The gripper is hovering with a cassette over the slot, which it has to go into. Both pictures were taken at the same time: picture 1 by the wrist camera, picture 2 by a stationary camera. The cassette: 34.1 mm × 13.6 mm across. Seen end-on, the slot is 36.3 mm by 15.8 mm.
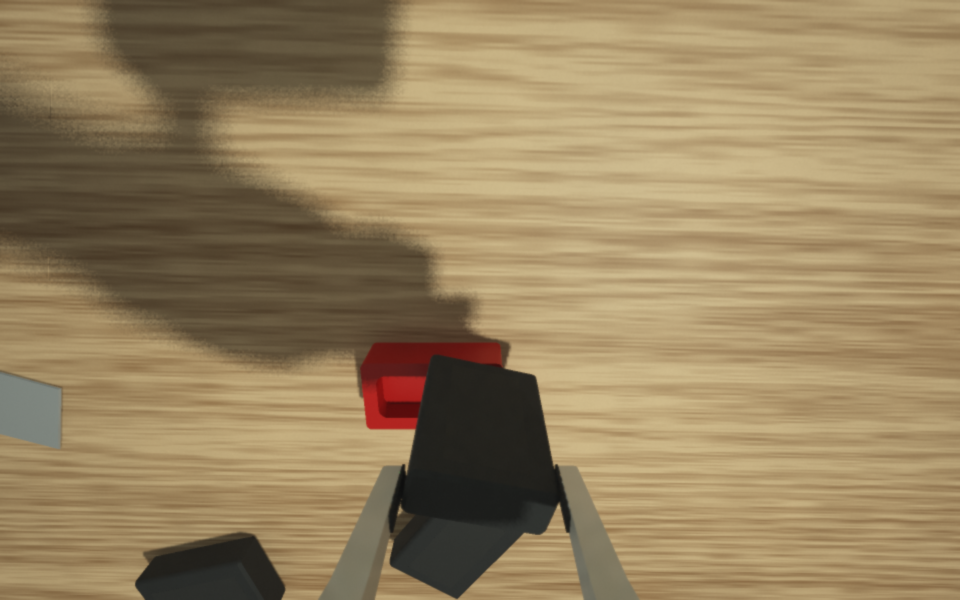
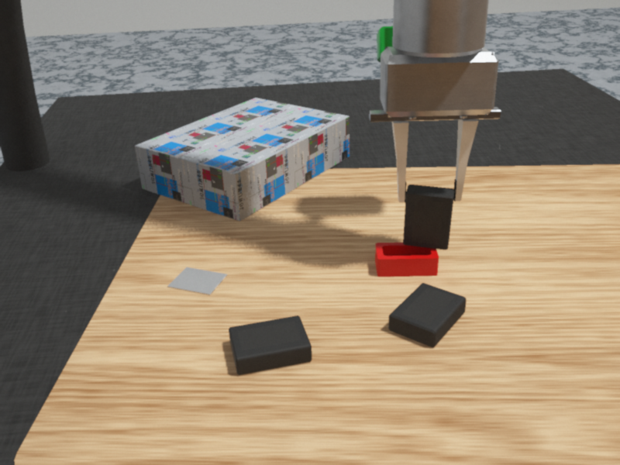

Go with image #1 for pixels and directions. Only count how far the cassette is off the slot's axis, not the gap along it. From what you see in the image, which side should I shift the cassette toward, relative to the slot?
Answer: The left
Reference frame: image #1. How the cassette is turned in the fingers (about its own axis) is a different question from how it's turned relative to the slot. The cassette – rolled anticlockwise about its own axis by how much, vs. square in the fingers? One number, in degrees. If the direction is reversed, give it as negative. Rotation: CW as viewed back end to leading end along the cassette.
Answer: -14
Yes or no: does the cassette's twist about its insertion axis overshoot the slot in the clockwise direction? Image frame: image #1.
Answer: Yes
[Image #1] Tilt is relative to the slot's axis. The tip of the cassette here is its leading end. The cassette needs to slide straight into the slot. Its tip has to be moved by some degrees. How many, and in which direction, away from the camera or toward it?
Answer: 5 degrees, away from the camera.
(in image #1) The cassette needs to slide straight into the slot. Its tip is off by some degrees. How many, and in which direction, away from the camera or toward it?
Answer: 5 degrees, toward the camera.
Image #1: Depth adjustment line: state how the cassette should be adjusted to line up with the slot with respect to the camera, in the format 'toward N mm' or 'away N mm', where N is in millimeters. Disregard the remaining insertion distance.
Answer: away 9.1 mm
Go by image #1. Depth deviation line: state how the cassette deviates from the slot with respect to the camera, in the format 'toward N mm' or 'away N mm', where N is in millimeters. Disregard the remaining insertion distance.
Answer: toward 9.1 mm
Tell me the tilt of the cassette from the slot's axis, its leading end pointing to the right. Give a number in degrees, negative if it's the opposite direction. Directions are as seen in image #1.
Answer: -1
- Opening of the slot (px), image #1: (432, 397)
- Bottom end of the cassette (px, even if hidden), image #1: (480, 380)
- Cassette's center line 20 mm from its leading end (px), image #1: (480, 422)
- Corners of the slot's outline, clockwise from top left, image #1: (375, 376), (488, 376), (487, 418), (379, 418)
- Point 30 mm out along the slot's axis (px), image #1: (420, 460)
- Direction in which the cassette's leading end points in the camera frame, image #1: [0.00, -0.43, 0.90]
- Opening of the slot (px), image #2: (406, 250)
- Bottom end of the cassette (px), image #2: (425, 243)
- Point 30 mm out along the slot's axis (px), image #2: (408, 215)
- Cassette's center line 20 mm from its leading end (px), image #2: (427, 221)
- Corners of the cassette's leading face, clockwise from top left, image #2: (406, 236), (447, 241), (446, 250), (404, 245)
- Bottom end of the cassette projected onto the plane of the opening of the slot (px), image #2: (425, 245)
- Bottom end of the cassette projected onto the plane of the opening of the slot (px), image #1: (480, 377)
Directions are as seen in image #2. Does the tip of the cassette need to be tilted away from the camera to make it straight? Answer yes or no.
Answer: no
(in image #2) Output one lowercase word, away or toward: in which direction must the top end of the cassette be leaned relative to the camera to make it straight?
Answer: away
